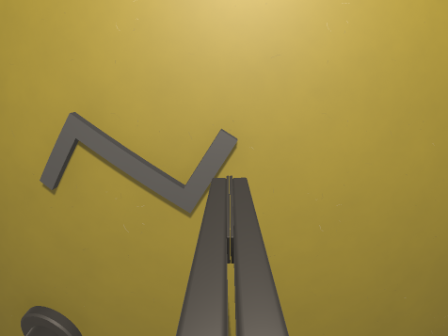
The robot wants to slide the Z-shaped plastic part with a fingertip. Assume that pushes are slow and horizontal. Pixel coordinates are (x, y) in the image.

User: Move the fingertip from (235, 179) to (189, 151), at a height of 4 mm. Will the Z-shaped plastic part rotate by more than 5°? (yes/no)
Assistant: yes

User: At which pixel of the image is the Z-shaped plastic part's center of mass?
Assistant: (129, 162)
